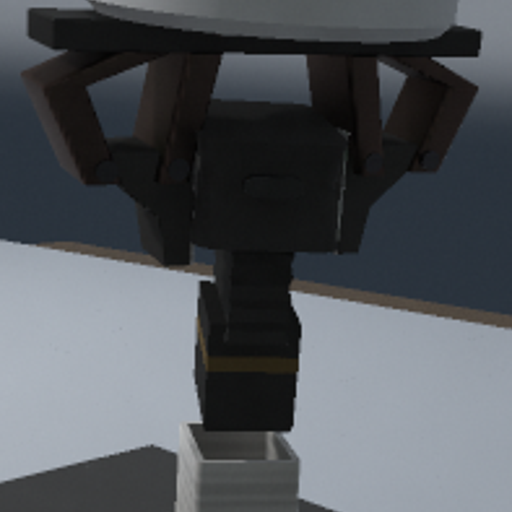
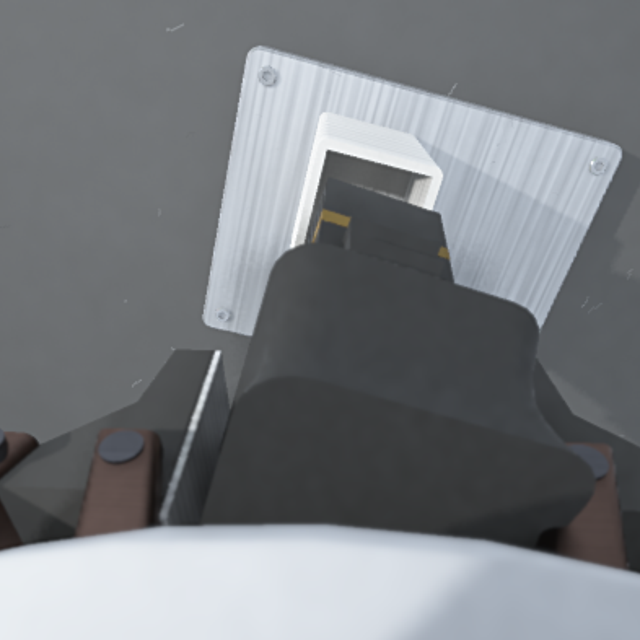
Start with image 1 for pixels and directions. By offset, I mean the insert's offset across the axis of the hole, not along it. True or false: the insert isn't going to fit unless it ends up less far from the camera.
False
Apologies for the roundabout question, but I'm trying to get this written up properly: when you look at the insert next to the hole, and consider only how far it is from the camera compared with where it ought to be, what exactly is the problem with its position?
It's too close to the camera
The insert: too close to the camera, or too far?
Too close
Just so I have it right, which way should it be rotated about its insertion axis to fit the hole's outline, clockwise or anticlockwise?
Anticlockwise
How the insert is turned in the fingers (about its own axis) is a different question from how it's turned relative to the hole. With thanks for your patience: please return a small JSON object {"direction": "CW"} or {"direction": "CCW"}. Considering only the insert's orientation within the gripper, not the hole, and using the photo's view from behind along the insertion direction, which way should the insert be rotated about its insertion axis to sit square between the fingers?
{"direction": "CCW"}
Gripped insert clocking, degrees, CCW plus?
-18°
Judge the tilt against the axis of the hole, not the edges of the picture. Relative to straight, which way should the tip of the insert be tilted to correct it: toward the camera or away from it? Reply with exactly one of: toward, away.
toward
